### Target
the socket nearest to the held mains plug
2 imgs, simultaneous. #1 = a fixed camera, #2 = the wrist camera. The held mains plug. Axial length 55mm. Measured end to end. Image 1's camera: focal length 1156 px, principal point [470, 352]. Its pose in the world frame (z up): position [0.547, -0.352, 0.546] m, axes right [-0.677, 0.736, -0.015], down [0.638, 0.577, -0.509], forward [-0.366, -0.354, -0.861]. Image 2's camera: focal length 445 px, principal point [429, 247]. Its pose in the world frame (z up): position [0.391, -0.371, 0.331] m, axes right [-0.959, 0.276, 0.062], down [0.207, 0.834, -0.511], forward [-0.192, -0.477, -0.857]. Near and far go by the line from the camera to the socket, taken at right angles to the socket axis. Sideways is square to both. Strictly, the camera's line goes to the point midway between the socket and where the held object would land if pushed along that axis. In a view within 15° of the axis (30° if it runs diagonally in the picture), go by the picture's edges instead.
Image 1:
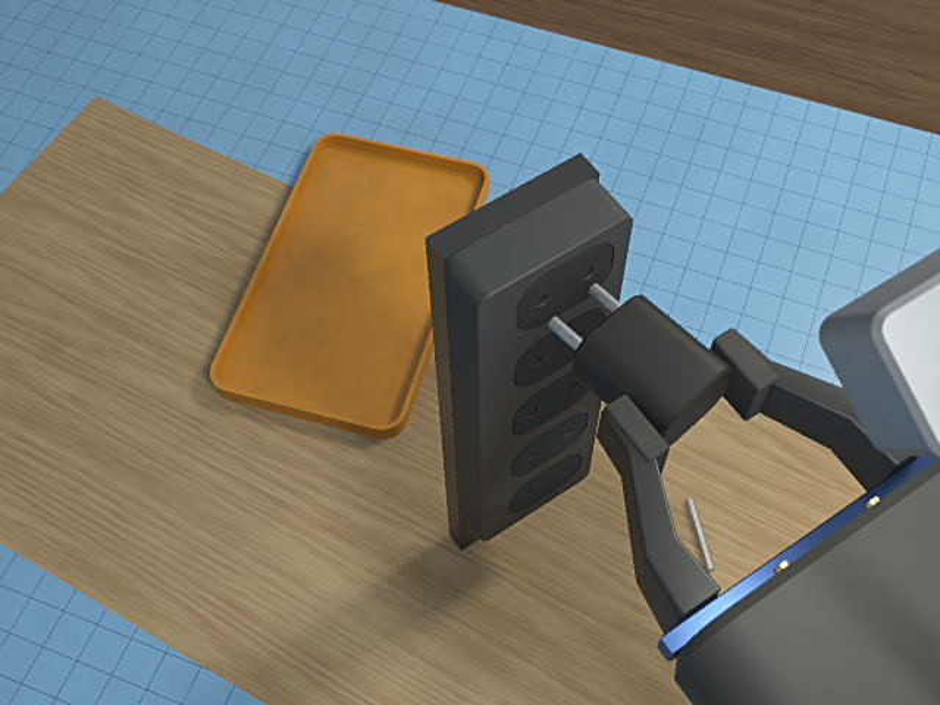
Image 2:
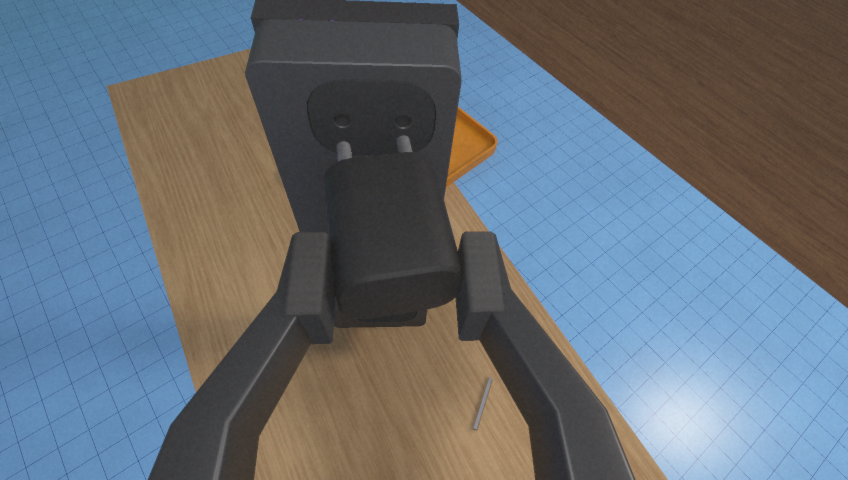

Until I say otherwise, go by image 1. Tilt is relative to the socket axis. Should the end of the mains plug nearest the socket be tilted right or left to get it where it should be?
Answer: right
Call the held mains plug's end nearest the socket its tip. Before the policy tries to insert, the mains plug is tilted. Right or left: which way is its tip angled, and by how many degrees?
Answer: Left, 8.3 degrees
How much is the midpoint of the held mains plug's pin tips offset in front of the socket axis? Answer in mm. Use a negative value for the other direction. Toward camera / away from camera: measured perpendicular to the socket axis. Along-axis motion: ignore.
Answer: -4.6
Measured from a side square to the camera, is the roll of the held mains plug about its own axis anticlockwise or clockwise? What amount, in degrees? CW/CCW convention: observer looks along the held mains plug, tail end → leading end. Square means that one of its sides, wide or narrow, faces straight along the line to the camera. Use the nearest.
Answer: clockwise, 26.9°
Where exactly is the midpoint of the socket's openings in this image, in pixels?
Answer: [565, 287]
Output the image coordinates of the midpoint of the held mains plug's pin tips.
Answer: [571, 304]
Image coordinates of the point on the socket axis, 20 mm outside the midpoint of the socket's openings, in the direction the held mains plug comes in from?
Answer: [602, 330]
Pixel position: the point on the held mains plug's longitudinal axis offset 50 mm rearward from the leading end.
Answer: [685, 401]
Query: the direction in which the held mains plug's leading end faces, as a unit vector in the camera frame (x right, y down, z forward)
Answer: [-0.68, -0.62, 0.39]
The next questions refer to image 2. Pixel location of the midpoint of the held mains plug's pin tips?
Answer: [373, 142]
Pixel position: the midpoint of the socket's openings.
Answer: [372, 121]
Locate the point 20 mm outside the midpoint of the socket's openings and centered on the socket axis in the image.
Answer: [371, 170]
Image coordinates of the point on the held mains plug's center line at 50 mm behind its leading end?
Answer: [398, 280]
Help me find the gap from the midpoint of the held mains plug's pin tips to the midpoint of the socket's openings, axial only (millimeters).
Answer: 3.9 mm
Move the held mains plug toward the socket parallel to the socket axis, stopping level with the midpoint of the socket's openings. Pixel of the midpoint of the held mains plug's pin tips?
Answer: [373, 133]
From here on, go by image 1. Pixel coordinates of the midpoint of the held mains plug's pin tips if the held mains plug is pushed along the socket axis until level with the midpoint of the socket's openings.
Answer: [564, 295]
